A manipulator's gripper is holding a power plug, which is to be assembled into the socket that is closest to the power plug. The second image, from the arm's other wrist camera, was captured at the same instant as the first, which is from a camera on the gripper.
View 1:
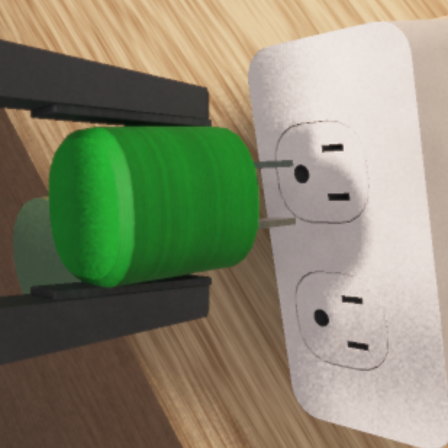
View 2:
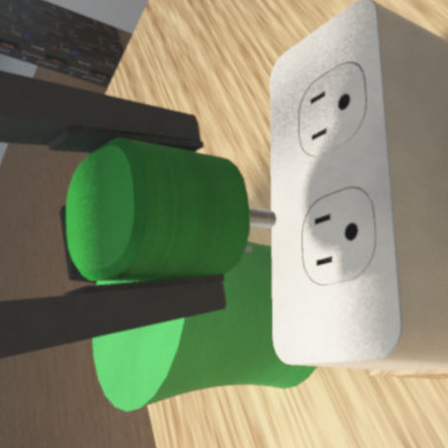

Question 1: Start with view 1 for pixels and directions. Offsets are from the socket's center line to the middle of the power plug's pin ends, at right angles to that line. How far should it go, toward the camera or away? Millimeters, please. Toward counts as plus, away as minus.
-4.5 mm
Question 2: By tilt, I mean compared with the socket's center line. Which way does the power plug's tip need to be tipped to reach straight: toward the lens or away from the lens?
Away from the lens, by 5°.
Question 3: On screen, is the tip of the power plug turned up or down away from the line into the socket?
down
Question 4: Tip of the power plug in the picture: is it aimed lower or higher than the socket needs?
lower
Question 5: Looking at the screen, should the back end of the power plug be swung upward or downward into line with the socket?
downward
